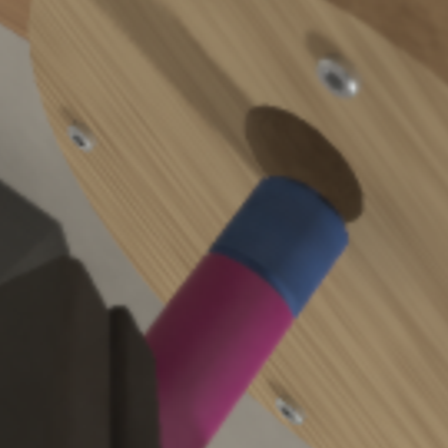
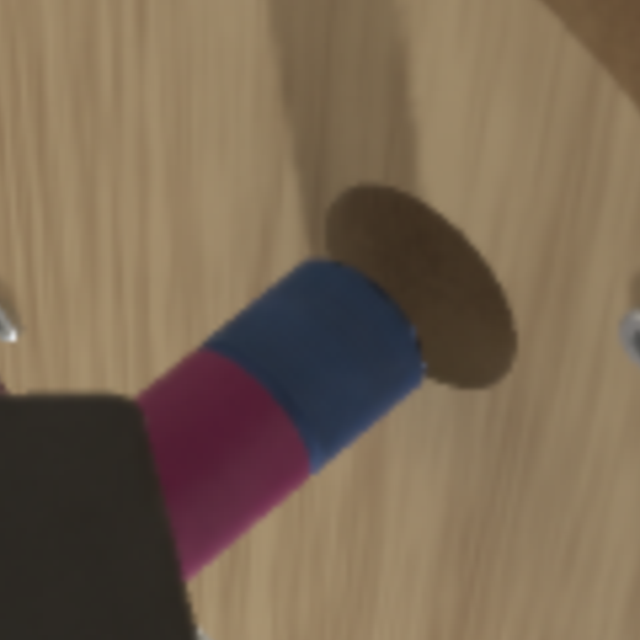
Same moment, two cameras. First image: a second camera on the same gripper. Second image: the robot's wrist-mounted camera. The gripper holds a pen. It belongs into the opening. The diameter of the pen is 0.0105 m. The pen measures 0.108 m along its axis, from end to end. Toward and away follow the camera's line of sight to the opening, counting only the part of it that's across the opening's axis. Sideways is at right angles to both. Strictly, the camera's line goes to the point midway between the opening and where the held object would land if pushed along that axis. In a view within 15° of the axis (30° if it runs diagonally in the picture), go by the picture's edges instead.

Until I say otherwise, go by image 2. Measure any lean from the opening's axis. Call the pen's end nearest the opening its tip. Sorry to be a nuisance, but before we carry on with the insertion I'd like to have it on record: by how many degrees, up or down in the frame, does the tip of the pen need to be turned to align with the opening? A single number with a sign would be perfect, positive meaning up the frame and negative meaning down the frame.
-3°

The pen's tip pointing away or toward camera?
toward

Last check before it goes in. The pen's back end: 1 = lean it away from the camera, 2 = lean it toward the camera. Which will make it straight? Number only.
2

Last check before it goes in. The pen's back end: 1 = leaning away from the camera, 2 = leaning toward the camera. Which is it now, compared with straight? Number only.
1

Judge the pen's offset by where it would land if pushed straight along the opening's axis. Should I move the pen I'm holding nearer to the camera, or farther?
I should move it nearer.

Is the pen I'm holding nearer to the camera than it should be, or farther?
It's farther than it should be.
